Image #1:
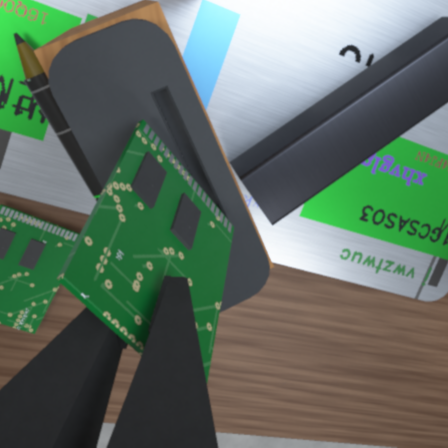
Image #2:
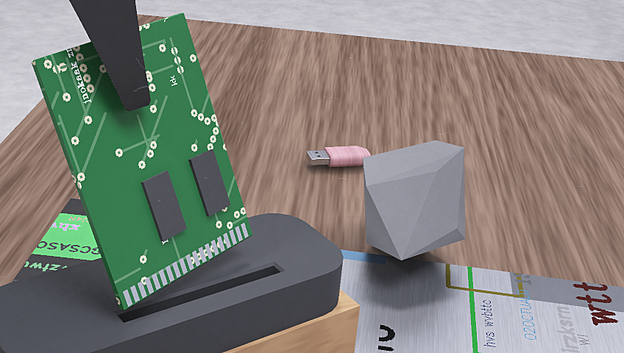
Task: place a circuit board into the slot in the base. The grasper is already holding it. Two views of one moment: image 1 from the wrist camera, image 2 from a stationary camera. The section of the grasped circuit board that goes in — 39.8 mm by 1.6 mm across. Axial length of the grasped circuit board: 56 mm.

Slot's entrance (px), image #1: (192, 161)
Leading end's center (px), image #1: (189, 177)
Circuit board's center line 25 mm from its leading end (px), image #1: (170, 237)
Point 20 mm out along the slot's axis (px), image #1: (201, 183)
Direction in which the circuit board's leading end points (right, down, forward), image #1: [0.02, -0.53, 0.85]
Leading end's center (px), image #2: (190, 270)
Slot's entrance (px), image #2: (203, 290)
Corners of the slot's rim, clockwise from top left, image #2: (117, 312), (273, 263), (281, 270), (124, 320)
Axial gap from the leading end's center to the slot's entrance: 5 mm
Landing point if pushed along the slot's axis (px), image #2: (190, 287)
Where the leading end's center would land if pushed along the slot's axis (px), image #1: (187, 171)

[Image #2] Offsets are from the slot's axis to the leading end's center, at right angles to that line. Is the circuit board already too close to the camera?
No

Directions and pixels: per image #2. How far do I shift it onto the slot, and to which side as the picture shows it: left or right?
3 mm to the right

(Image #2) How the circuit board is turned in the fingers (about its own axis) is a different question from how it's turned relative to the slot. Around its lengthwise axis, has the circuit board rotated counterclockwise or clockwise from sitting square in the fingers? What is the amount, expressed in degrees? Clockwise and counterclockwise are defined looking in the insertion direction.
32° counterclockwise

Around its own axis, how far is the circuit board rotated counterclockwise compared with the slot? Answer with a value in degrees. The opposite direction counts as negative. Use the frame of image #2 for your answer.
+13

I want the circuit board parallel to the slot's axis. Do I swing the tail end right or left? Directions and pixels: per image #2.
Right

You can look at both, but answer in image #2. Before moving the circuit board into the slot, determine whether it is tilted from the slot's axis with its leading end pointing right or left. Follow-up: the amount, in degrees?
19° right

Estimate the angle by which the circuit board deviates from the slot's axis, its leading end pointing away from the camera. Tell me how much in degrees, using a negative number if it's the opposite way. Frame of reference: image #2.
-14

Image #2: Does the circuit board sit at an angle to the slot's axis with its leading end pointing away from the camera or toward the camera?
Toward

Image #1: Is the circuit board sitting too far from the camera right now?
Yes

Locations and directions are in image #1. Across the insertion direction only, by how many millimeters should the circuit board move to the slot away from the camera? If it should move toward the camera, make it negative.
-2 mm
